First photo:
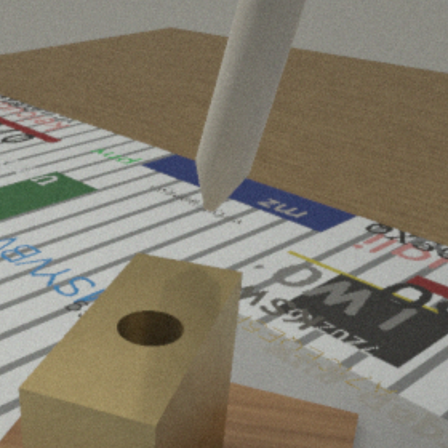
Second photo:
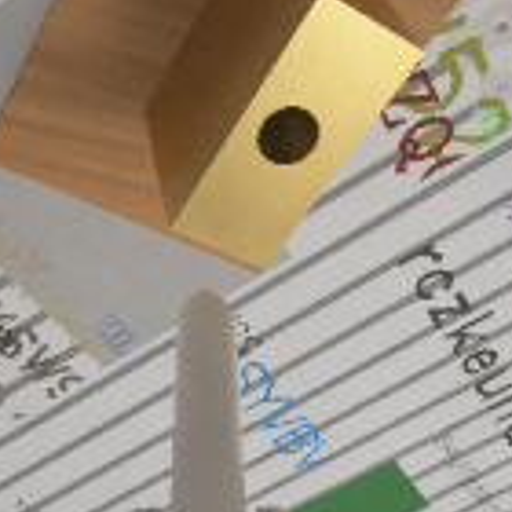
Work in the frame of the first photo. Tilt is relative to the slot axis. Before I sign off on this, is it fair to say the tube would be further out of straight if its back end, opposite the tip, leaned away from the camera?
No
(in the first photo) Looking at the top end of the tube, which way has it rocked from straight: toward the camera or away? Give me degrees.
Toward the camera, 7°
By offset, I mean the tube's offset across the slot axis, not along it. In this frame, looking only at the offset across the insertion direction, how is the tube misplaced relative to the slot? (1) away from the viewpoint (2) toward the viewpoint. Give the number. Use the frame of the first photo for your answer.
1
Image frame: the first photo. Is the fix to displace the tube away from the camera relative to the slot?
No
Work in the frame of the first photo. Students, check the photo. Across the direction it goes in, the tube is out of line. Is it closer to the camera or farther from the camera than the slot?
Farther
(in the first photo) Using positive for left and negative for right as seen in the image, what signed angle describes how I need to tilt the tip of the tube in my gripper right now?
-10°
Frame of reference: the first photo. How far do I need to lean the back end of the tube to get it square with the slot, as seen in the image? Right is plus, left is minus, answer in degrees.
-10°
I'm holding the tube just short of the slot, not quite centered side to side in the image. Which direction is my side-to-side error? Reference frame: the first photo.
Rightward.
